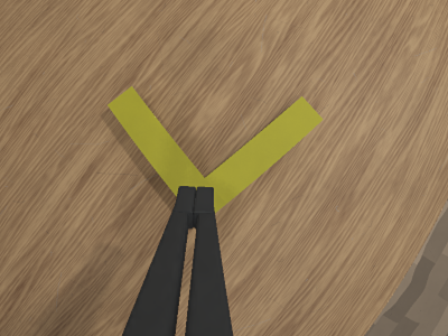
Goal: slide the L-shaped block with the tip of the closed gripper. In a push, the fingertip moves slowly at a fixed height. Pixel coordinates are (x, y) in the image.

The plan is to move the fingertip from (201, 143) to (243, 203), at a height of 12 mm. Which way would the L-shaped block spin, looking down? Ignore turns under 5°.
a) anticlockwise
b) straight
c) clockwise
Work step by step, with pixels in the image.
In the image, it goes mostly down.
The center of mass is at (210, 153).
The push's line passes through the center of mass.
Pushing down, through the center of mass, slides it with almost no turn.
Answer: b
